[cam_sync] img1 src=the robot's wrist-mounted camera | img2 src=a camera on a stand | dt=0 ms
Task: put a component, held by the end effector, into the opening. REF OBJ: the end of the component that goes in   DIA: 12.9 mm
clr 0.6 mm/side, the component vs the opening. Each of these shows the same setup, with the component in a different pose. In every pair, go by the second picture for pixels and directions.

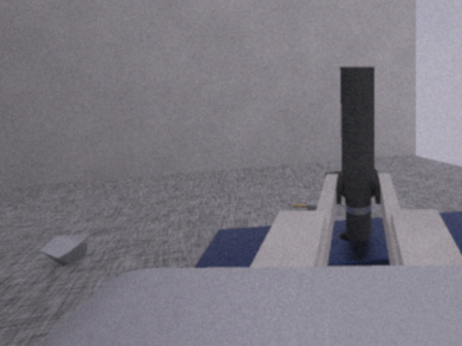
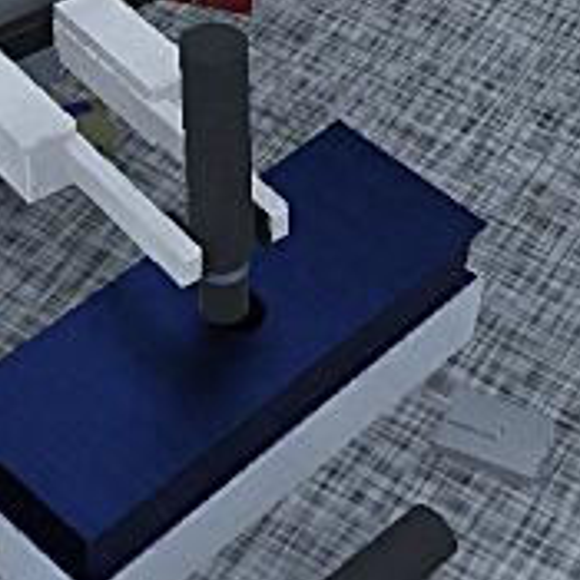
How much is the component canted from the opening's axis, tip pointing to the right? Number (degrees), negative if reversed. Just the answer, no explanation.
5
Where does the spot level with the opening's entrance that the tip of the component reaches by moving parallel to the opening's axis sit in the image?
(224, 309)

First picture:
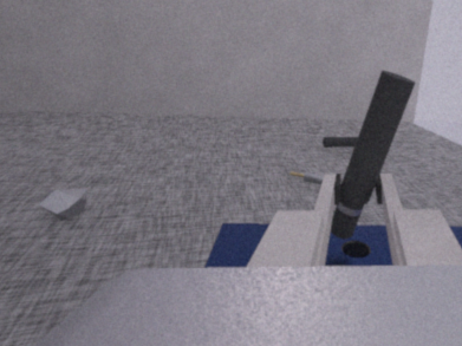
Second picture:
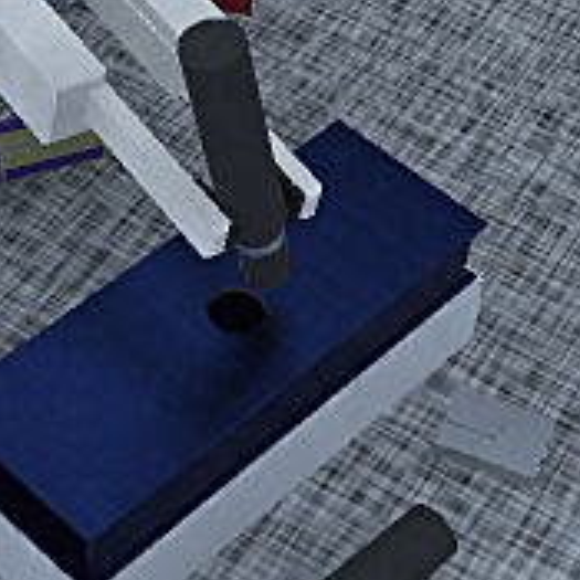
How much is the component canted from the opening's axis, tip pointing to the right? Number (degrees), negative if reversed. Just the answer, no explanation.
12
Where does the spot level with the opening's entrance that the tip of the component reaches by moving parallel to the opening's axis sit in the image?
(264, 294)

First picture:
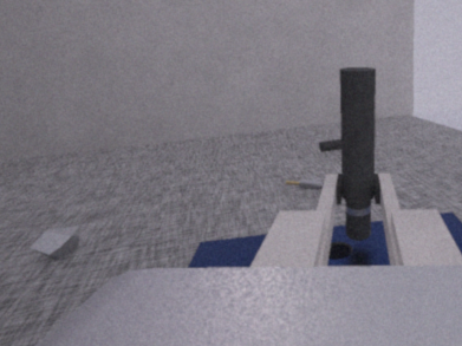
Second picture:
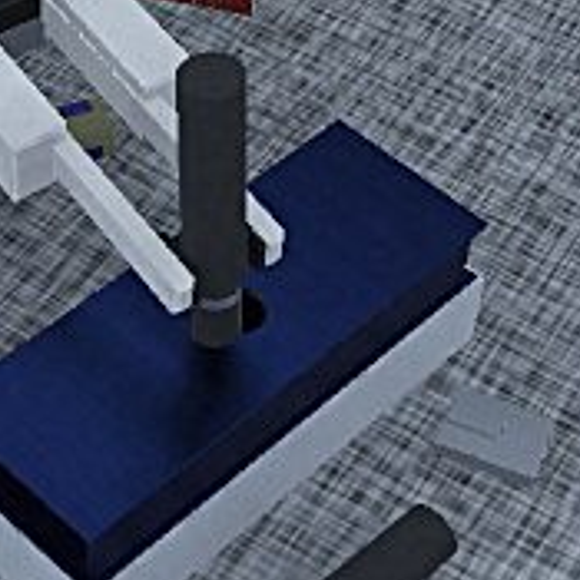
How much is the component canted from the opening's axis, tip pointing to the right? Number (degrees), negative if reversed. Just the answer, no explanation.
3
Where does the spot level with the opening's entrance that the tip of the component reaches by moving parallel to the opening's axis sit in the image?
(214, 342)
